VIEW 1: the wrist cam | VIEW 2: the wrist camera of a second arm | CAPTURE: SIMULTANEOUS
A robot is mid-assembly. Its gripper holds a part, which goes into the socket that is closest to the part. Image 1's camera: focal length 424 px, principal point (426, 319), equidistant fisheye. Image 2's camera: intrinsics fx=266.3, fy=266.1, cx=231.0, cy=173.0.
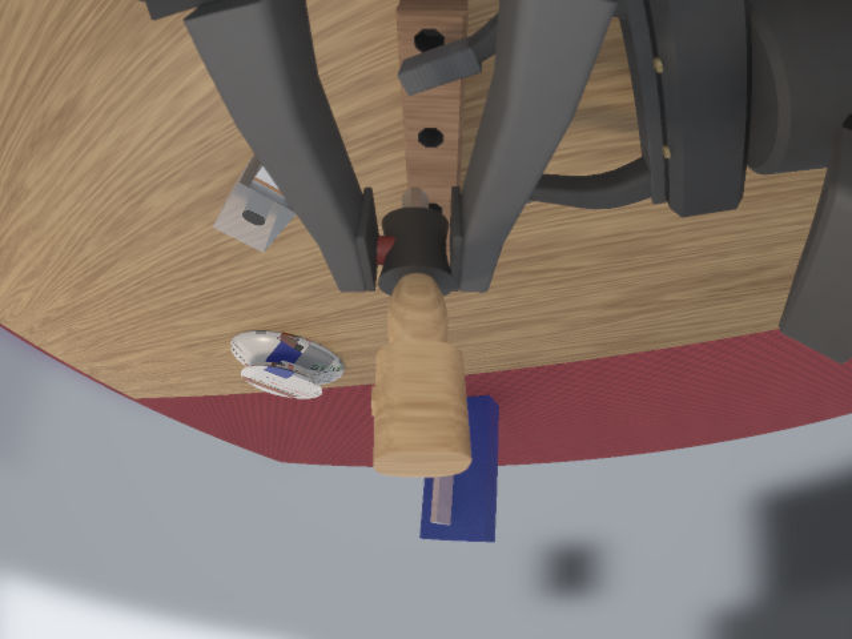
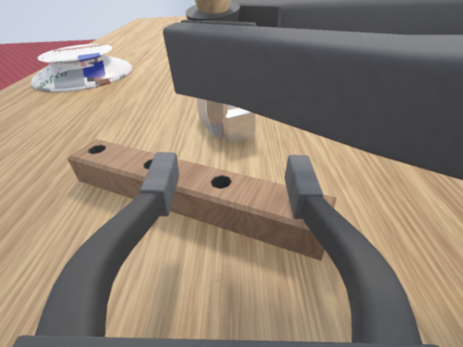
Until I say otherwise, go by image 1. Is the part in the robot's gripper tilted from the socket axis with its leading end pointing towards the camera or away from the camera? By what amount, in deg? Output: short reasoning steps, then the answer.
Leading end at (414, 192)
50 mm back along its center line: (417, 297)
If it were straight, that would be at (399, 308)
The difference has a component of 11.2 px towards the camera
At about 1.81 px/mm, that's 11.2 / 1.81 = 6.2 mm
Its back end leans asin(6.2 / 50) = 7° that way, so its leading end points away from the camera
Final answer: 7 degrees away
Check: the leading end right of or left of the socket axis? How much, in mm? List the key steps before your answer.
Leading end at (414, 192), socket at (430, 137)
Gap along the axis ≈ 33.4 mm
Pushed straight in, it lands at (422, 140)
Its miss has a component of 8.3 px left
Scale that way ≈ 2.39 px/mm
Offset = 8.3 / 2.39 = 3.5 mm
Final answer: 3.5 mm left
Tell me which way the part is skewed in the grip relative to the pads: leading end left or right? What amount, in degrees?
3 degrees left
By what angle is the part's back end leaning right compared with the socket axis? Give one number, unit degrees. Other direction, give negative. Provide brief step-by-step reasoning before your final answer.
Leading end at (414, 192)
50 mm back along its center line: (417, 297)
If it were straight, that would be at (399, 308)
The difference has a component of 16.5 px right
At about 3.43 px/mm, that's 16.5 / 3.43 = 4.8 mm
Its back end leans asin(4.8 / 50) = 6° that way, so its leading end points left
Final answer: 6
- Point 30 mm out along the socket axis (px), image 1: (425, 184)
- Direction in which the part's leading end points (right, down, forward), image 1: [-0.03, -0.80, 0.59]
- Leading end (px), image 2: (217, 120)
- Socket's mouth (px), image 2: (221, 181)
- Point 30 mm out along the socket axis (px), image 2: (216, 130)
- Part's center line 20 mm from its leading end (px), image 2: (215, 78)
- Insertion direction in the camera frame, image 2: [0.04, 0.79, 0.61]
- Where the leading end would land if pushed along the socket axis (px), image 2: (221, 177)
